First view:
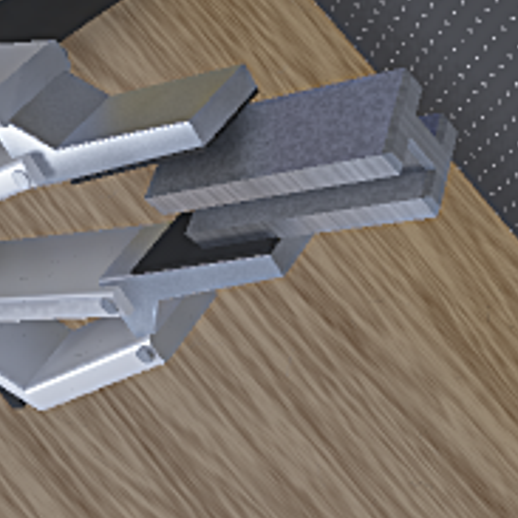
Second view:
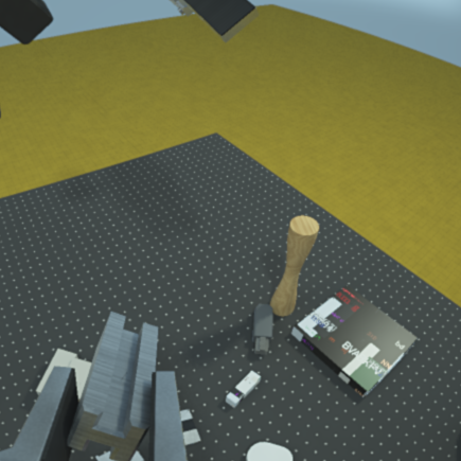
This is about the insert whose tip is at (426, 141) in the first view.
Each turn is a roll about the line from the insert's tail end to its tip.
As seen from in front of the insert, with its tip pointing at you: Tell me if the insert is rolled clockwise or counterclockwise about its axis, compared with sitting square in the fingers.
counterclockwise
